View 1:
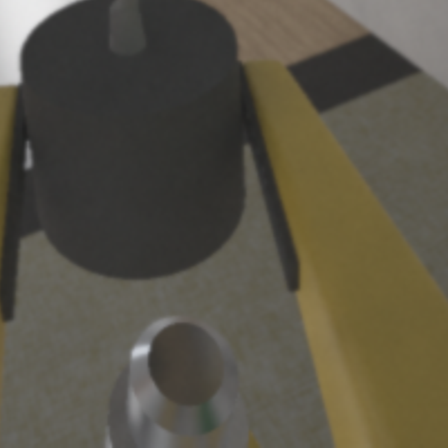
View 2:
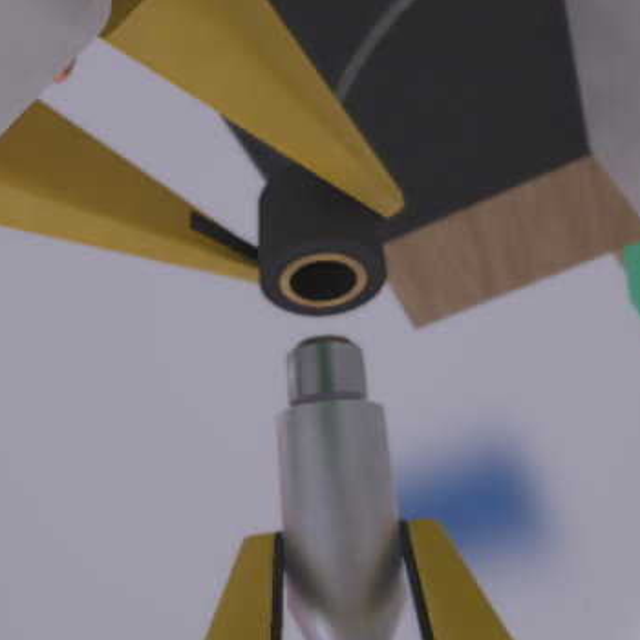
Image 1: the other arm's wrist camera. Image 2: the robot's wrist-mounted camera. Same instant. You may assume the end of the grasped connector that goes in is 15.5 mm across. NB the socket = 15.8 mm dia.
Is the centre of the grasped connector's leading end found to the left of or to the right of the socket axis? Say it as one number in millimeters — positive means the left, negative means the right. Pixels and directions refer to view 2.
1
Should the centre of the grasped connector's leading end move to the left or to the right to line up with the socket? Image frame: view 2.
Right
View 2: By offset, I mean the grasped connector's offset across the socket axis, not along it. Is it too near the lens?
Yes
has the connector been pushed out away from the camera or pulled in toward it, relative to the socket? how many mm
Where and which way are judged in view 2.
pulled in toward the camera, 9 mm
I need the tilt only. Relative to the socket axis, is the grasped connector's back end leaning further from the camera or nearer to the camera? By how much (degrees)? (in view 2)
12.8° further
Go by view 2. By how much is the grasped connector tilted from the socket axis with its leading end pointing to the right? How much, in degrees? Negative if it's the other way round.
-0.5
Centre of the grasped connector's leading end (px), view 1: (185, 362)
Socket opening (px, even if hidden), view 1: (141, 192)
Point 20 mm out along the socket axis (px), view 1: (151, 305)
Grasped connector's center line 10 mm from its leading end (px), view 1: (180, 403)
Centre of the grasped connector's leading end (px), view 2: (323, 344)
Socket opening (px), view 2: (323, 281)
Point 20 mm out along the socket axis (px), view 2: (330, 356)
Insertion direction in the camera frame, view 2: [-0.06, -0.81, 0.59]
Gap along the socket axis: 22 mm
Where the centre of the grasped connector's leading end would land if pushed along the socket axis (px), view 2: (316, 258)
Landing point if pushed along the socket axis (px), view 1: (175, 232)
